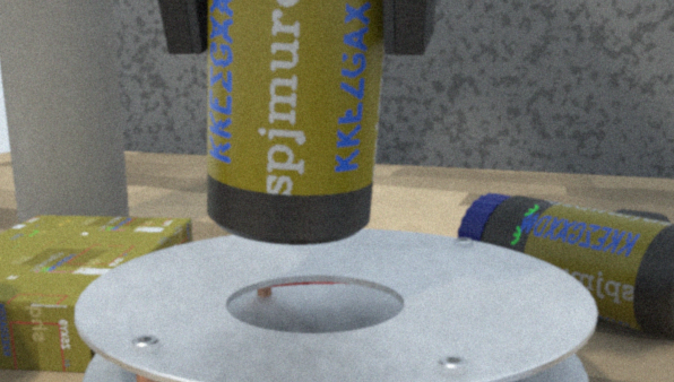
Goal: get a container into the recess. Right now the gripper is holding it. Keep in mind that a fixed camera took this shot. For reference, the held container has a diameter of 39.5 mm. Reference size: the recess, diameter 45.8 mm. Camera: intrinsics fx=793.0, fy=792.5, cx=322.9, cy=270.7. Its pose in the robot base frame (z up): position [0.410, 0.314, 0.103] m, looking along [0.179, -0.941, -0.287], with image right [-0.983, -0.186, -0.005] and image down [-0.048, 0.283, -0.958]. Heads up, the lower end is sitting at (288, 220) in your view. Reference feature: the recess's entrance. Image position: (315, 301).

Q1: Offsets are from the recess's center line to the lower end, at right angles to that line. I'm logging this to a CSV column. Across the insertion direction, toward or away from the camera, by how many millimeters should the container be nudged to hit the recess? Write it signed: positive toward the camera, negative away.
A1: -4.1
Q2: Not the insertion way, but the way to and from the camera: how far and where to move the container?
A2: 4.1 mm farther from the camera
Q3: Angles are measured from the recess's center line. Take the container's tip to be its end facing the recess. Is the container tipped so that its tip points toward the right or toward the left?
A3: Its tip points toward the left.
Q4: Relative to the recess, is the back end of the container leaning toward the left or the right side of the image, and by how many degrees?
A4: Toward the right side, 4 degrees
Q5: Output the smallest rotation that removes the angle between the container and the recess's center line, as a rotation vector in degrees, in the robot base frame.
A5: [4, 4, 0]
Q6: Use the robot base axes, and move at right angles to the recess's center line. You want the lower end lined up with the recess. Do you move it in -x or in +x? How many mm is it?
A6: -x, 5.2 mm
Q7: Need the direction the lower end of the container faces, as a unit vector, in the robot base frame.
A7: [0.08, -0.07, -0.99]
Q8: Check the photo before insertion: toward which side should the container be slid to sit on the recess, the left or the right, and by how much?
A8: The right, 6.3 mm
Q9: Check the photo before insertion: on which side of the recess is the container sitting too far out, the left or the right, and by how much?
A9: The left, 6.3 mm
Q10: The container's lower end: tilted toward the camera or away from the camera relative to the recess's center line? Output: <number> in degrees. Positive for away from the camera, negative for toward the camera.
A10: 5
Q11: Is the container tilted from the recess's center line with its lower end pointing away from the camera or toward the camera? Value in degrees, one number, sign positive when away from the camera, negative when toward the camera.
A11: 5
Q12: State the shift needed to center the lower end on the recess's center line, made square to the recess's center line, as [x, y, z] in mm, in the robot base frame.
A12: [-5.2, -5.4, 0.0]
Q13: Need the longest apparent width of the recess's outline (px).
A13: 179 px
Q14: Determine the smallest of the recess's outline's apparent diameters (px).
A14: 58 px
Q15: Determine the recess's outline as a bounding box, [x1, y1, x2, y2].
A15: [225, 275, 404, 333]
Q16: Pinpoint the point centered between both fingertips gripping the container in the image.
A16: (302, 43)
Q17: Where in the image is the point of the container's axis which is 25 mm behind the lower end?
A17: (293, 118)
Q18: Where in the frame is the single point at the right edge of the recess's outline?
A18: (403, 299)
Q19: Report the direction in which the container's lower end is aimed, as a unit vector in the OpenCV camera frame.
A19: [-0.06, 0.93, 0.36]
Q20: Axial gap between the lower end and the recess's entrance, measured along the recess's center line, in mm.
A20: 22.2 mm
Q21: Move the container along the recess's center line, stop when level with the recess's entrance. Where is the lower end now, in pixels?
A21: (290, 306)
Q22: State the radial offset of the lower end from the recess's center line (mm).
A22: 7.5 mm
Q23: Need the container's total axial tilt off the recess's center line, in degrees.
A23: 6°
